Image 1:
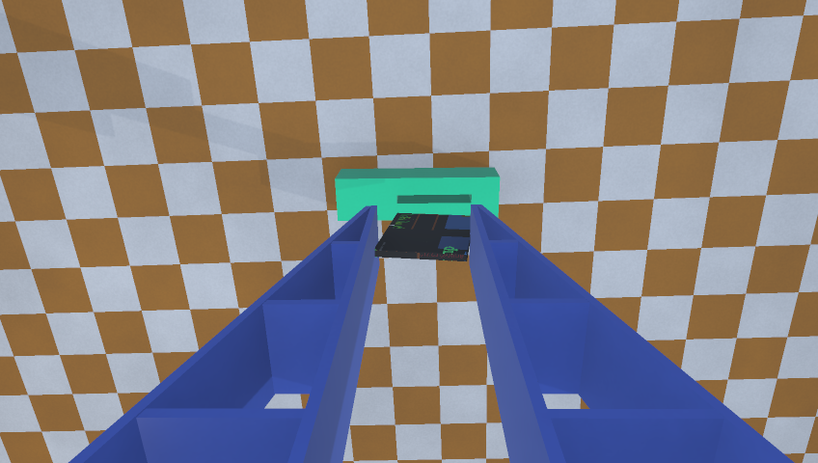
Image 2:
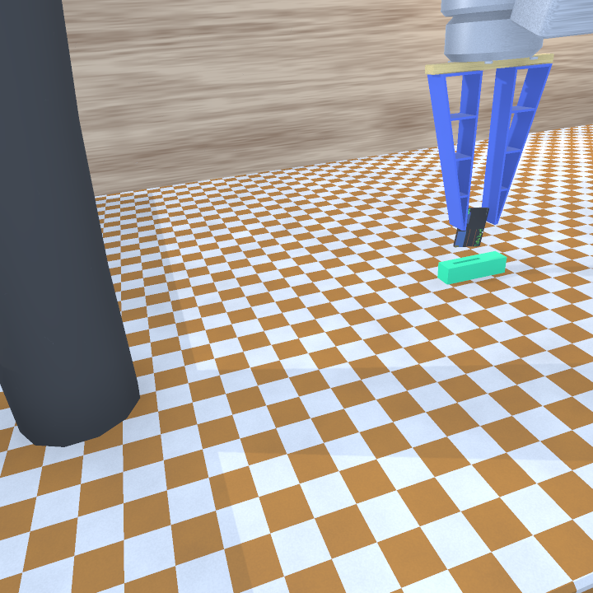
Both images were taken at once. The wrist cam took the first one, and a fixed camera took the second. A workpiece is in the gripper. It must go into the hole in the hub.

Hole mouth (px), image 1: x=434, y=199
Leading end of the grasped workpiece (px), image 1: x=435, y=217
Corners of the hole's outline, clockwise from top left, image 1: x=396, y=195, x=471, y=194, x=471, y=202, x=397, y=203
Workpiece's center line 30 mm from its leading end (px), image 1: x=420, y=252
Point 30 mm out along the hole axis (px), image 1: x=436, y=230
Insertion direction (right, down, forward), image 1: [0.02, -0.35, 0.94]
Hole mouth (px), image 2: x=466, y=260
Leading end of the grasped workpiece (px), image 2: x=466, y=246
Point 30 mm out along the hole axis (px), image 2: x=470, y=225
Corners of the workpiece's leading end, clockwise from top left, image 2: x=453, y=246, x=478, y=245, x=479, y=246, x=454, y=247
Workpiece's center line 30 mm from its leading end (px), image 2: x=475, y=210
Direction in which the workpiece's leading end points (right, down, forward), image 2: [-0.08, 0.89, 0.44]
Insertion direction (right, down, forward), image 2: [0.07, 0.88, 0.46]
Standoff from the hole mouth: 12 mm
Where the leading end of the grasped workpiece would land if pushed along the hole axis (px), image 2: x=465, y=259
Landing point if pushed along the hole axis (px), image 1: x=434, y=205

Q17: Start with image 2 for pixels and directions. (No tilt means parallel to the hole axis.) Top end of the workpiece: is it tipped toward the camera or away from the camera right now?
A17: away

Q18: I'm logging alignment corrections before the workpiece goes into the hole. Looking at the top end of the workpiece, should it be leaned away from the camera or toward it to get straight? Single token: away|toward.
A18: toward

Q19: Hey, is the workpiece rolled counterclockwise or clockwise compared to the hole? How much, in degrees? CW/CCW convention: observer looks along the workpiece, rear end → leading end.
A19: 0 deg

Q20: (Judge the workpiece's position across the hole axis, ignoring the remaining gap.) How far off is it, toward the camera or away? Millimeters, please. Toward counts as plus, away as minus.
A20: -2 mm

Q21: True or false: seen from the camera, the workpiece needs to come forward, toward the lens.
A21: True

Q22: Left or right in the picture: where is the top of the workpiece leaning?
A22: Right

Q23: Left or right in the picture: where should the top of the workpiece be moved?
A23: Left
